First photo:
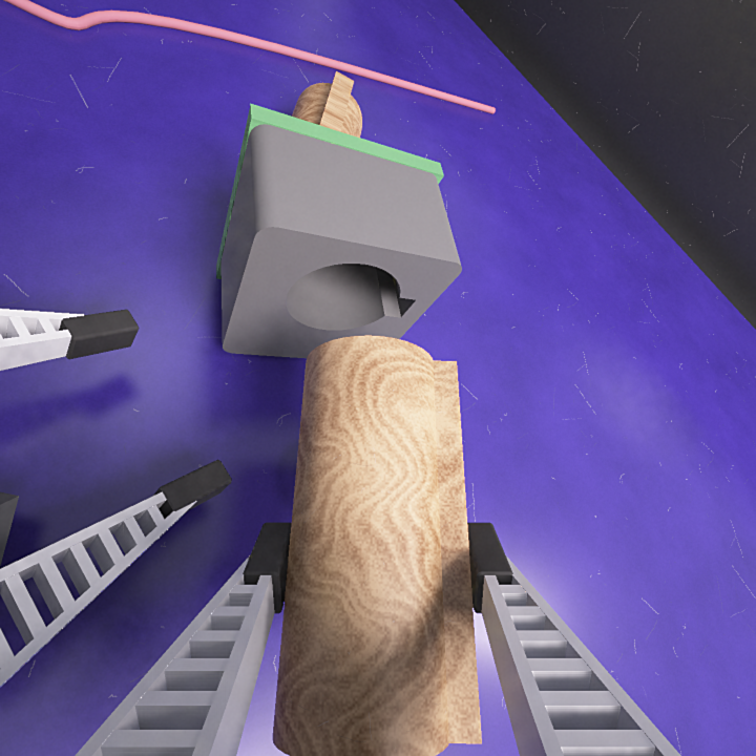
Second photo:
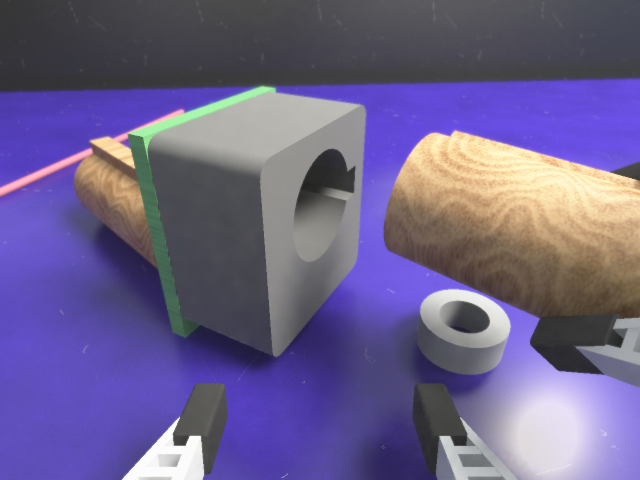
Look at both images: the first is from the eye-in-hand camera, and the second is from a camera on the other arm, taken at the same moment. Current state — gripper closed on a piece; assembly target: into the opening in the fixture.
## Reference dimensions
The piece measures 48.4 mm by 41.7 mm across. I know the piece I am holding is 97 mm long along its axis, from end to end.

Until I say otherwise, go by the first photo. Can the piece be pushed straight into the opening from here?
Not yet. Swing the piece's rear end 9.6° right, pivoting on its tip. Roll it 24.9° clockwise, as seen from its rear end. Shift the piece 6 mm left and 12 mm away from the camera. Then push it straight in.
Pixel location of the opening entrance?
(344, 300)
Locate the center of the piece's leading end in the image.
(370, 367)
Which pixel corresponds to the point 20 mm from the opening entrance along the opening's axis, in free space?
(350, 346)
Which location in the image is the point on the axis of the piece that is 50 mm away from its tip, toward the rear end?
(366, 527)
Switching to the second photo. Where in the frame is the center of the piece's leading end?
(416, 194)
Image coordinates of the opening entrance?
(323, 206)
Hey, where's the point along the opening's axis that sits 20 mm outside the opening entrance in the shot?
(371, 218)
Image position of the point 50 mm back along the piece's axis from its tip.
(577, 253)
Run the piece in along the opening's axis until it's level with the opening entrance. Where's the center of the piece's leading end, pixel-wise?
(322, 174)
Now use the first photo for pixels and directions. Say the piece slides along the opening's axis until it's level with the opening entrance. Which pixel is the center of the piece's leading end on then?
(355, 279)
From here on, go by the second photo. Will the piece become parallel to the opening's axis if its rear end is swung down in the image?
No
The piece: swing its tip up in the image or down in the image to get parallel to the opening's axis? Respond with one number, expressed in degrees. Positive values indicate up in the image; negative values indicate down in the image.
-7.4
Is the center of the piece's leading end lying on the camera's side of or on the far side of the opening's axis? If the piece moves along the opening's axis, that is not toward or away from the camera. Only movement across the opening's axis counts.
Camera's side
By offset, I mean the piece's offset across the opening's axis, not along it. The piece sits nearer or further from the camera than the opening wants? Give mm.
Nearer, 7 mm.
